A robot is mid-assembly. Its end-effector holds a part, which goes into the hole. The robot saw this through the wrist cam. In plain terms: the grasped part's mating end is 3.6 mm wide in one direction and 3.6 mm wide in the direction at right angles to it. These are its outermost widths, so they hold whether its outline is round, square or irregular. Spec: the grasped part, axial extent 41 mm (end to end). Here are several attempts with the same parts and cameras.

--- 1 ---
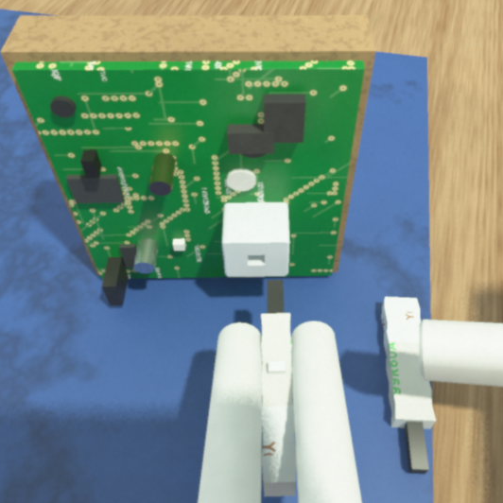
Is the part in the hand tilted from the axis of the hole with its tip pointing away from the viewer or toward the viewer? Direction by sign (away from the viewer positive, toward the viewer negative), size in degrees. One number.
+2
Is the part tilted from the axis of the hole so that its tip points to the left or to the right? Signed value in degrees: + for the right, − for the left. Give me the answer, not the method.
0
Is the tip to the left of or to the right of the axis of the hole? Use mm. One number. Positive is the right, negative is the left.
+4.2
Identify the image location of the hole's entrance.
(256,260)
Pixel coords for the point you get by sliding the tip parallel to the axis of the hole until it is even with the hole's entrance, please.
(274,259)
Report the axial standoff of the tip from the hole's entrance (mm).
6.5

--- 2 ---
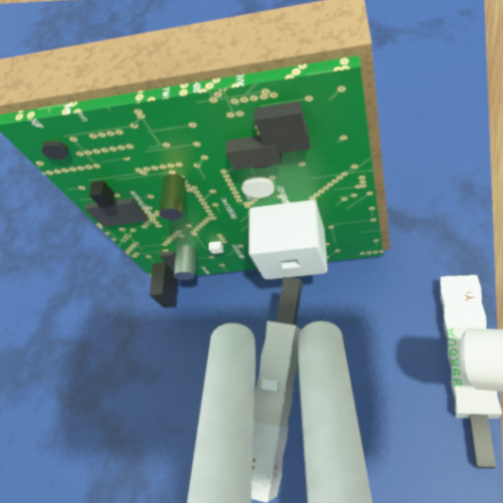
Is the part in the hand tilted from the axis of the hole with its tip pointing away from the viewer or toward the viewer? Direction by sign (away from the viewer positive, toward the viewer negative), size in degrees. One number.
-11
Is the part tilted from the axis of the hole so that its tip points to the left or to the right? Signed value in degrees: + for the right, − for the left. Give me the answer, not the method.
+12
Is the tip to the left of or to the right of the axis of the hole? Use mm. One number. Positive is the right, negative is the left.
+0.7
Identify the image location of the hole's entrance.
(289,263)
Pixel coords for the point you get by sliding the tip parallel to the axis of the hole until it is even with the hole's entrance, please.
(292,261)
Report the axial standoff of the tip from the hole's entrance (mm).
4.1

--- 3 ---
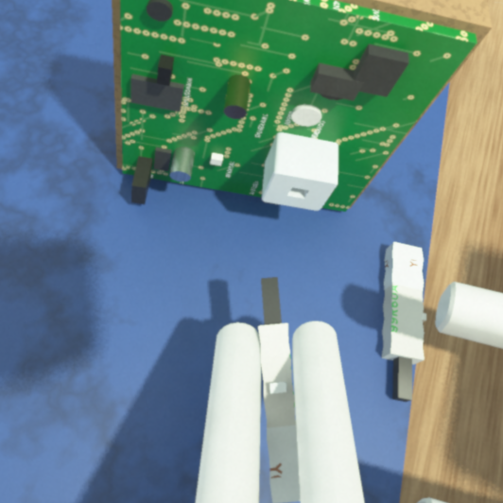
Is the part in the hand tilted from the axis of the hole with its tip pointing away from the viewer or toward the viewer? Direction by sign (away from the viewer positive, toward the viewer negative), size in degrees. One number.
-10
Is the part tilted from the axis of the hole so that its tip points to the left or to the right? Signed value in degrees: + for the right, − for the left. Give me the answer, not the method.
-9
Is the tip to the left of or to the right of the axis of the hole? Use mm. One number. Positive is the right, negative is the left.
-5.2
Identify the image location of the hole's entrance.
(298,192)
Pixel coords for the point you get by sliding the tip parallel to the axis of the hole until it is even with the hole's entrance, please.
(276,189)
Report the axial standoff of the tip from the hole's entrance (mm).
22.2

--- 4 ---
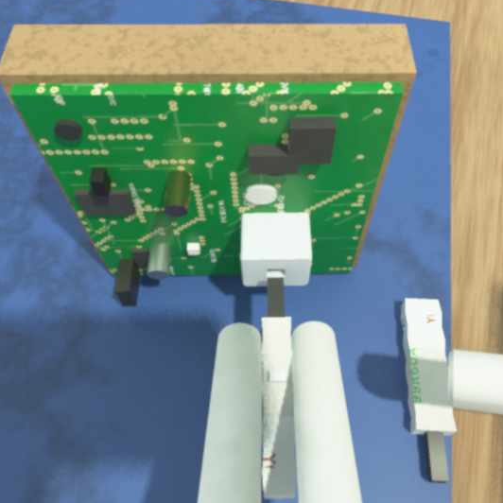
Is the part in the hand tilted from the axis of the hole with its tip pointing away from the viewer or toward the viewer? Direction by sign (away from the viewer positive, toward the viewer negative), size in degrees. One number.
0
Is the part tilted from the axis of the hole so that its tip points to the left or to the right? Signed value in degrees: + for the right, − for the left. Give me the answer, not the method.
0
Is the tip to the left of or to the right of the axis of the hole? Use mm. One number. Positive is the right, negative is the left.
-0.2
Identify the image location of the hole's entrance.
(276,273)
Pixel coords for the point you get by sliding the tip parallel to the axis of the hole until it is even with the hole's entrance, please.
(275,273)
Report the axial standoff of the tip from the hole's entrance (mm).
1.8

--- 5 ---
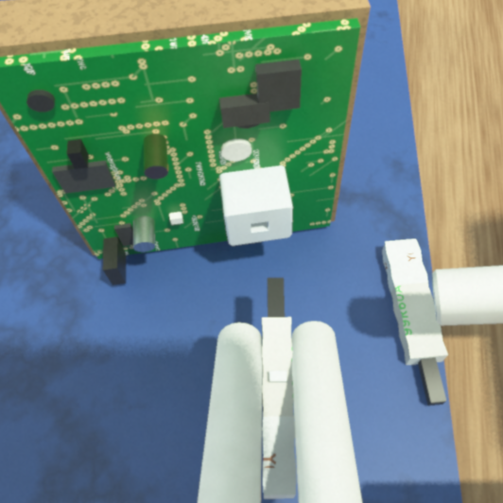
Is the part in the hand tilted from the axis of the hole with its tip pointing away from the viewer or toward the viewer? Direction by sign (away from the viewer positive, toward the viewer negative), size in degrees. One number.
0
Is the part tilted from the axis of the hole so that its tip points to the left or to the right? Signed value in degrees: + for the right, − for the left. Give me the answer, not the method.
+8
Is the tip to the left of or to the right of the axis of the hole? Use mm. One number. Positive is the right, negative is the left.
+1.6
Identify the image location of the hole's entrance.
(259,227)
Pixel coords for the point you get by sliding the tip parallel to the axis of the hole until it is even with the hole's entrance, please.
(267,231)
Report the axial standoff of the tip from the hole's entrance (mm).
12.5

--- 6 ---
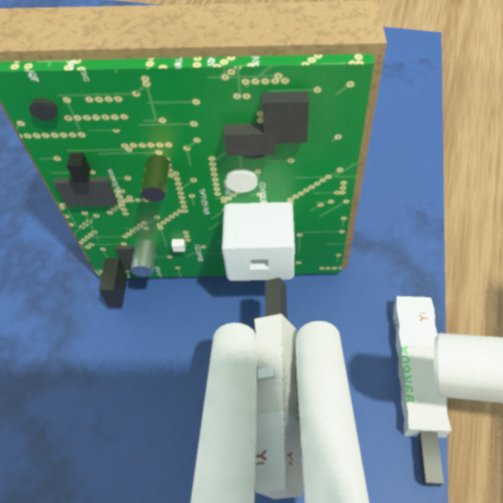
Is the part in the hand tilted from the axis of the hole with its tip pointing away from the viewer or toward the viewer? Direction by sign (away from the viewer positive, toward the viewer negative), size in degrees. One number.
0
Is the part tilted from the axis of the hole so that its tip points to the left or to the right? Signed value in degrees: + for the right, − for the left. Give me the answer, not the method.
0
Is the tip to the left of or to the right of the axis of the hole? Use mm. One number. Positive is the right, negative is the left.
+3.6
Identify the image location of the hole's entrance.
(259,264)
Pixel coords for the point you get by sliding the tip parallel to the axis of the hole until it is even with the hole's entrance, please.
(275,273)
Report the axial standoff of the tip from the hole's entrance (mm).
2.0

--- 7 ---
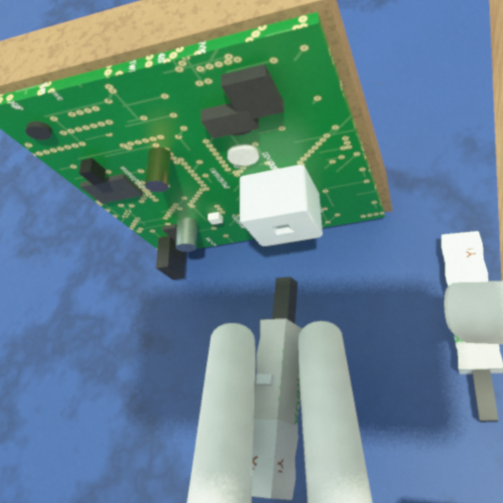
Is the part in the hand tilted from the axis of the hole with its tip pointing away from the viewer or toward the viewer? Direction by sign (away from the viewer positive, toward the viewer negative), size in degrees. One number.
-1
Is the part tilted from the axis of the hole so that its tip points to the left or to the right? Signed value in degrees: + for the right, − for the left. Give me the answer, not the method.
+7
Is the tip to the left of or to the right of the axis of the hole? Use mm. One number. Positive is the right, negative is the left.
+0.5
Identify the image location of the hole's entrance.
(282,229)
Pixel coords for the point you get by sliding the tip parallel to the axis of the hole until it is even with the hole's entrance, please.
(284,236)
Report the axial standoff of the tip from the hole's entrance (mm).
10.3

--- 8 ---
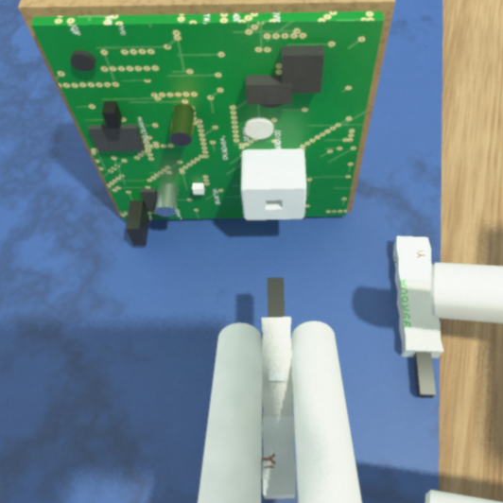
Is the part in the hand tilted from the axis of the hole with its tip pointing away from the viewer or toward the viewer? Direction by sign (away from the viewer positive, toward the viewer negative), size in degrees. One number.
0
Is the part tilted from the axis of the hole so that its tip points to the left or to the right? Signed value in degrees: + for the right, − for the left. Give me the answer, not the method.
0
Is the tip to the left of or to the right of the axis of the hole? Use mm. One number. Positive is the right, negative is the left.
0.0
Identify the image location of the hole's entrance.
(274,204)
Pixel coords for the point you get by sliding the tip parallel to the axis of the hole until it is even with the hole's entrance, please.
(274,204)
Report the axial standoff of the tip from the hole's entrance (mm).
19.5
